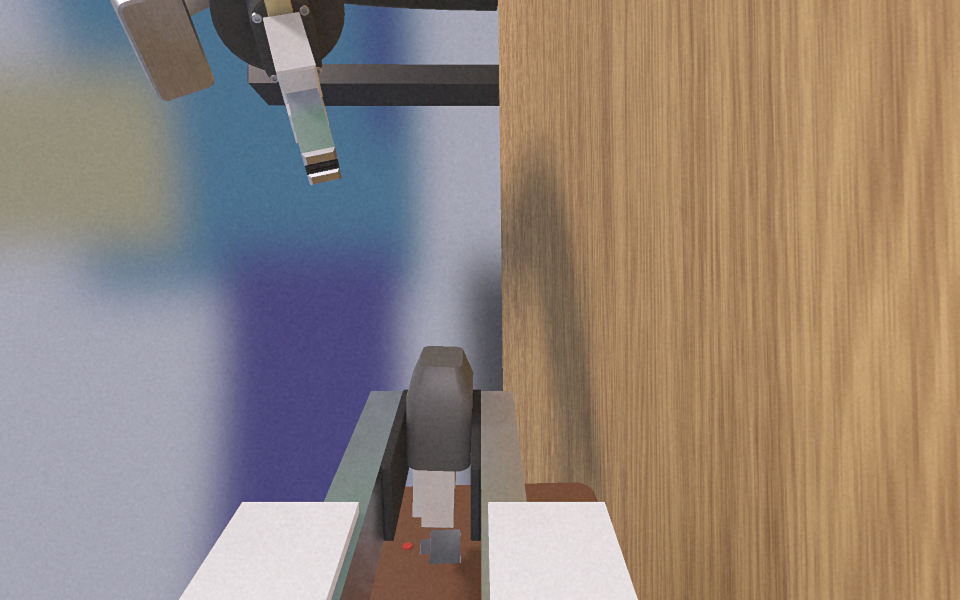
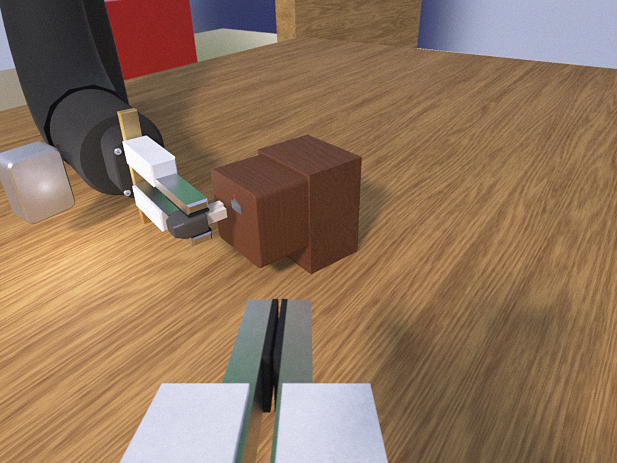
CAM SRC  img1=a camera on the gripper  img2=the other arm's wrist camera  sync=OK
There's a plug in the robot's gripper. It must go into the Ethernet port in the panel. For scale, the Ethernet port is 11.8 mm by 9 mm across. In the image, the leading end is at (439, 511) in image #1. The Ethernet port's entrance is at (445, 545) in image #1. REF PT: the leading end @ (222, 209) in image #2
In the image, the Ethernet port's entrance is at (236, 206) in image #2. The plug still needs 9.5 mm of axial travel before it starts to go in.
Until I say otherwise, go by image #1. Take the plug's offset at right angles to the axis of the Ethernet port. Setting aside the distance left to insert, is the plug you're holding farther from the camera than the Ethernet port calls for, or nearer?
Nearer

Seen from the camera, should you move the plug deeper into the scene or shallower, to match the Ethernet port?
Deeper

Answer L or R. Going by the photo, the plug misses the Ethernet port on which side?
L

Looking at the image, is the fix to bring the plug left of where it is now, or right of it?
The fix is to bring it right.

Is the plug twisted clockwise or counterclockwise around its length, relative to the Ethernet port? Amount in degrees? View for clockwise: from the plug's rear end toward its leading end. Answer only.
Clockwise, 3°

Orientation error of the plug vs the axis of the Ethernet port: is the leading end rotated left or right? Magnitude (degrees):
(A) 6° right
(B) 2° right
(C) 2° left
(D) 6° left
C

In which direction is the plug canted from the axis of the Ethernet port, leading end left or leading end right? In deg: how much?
Left, 2°
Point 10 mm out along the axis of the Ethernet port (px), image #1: (444, 506)
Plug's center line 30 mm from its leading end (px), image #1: (441, 384)
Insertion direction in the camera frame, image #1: [0.00, 0.97, 0.26]
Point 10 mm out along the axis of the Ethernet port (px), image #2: (222, 211)
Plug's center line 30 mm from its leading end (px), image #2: (179, 225)
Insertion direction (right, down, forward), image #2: [0.78, -0.34, 0.53]
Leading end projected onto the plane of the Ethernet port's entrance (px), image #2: (235, 204)
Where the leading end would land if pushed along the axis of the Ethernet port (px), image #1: (439, 549)
